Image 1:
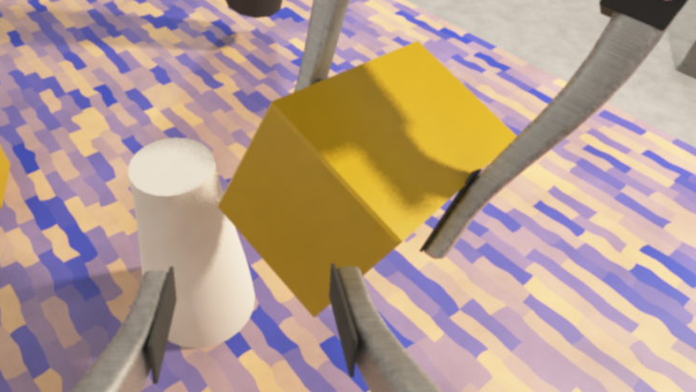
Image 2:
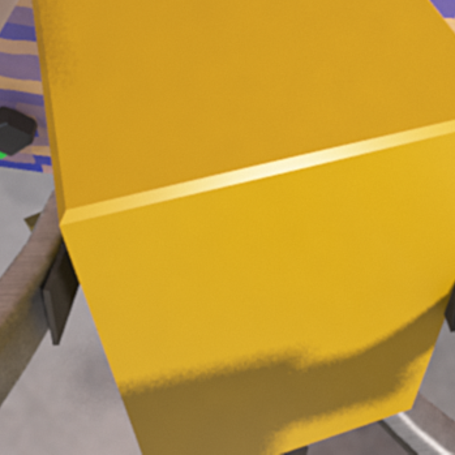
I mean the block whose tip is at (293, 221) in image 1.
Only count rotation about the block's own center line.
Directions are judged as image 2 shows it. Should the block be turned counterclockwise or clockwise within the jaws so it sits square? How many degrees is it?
Clockwise, 16°
